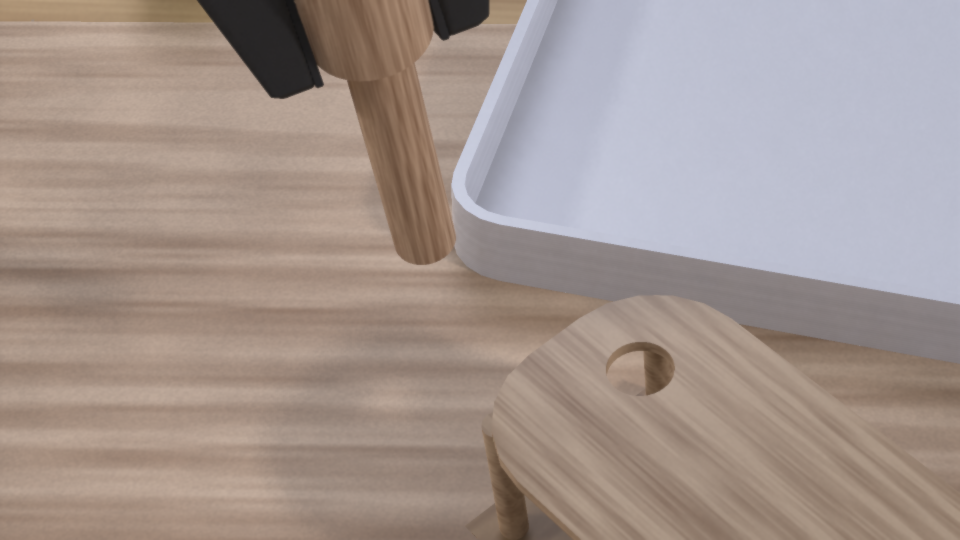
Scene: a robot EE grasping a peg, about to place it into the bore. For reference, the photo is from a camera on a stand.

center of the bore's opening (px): (640, 368)
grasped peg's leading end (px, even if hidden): (425, 242)
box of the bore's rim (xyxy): [605, 342, 674, 395]
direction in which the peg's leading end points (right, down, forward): [0.14, 0.60, 0.79]
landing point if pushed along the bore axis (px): (437, 304)
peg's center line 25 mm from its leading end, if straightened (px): (403, 127)
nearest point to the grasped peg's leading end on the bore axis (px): (636, 306)
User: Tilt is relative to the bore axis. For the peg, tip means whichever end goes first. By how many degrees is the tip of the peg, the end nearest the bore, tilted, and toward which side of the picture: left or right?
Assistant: 2° to the right
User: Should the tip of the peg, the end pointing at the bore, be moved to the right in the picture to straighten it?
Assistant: No
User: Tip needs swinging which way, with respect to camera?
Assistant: Toward the camera.
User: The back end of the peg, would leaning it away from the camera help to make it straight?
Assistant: Yes
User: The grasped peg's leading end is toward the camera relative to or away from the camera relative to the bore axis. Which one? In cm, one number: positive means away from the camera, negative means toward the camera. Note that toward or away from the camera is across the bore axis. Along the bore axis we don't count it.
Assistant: 1.9
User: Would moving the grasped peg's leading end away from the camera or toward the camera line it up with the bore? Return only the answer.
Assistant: toward
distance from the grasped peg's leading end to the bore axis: 3.6 cm
